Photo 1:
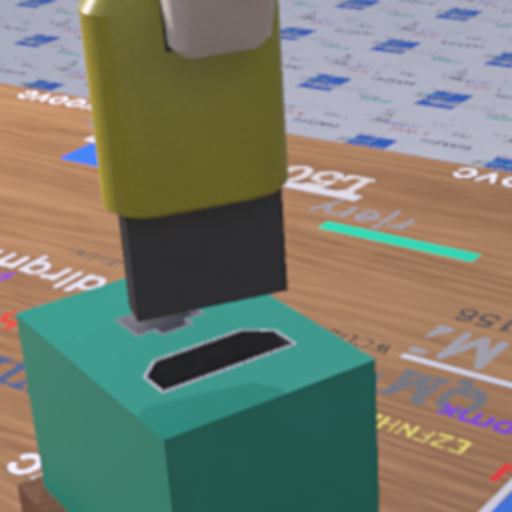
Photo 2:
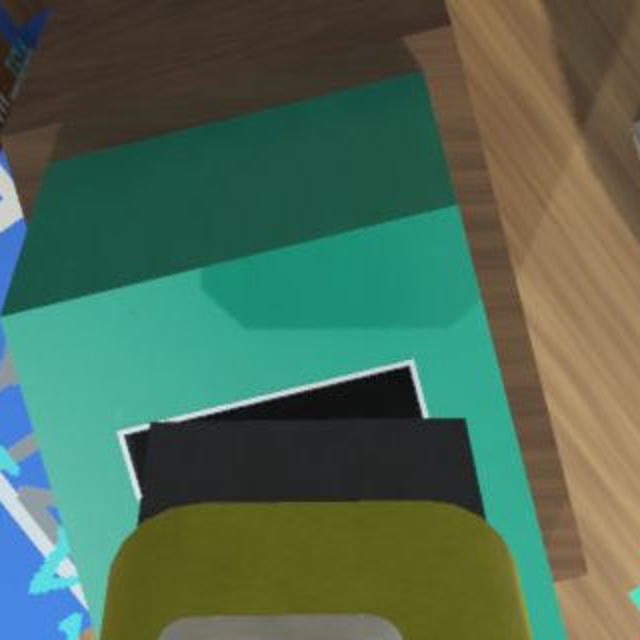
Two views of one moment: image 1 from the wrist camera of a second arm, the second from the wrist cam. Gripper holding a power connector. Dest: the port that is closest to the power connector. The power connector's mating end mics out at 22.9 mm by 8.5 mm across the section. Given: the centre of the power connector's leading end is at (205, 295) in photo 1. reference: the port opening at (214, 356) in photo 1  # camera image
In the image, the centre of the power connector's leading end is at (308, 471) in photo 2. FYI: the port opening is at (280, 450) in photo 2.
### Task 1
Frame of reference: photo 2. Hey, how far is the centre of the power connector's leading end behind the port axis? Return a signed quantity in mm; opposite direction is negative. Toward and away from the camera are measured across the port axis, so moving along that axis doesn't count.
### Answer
-5.1
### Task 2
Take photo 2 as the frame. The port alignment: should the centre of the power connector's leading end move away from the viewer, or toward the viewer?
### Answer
Away
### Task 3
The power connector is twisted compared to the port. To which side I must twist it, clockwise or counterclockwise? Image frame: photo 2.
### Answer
Counterclockwise
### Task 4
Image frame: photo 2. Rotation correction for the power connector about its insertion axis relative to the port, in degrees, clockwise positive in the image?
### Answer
-14.0
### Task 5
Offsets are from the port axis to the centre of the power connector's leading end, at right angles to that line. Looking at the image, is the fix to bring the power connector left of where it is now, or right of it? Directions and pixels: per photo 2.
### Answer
The fix is to bring it left.
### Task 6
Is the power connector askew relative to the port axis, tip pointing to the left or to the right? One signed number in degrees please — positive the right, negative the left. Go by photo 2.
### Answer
0.0
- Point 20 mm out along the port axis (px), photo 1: (204, 238)
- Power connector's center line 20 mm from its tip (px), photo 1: (193, 168)
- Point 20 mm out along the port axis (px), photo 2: (281, 587)
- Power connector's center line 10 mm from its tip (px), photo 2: (310, 543)
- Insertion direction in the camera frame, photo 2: [-0.01, -0.19, 0.98]
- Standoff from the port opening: 13.2 mm
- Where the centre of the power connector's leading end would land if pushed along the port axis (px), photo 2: (305, 390)
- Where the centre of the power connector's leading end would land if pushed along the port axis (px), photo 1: (212, 373)
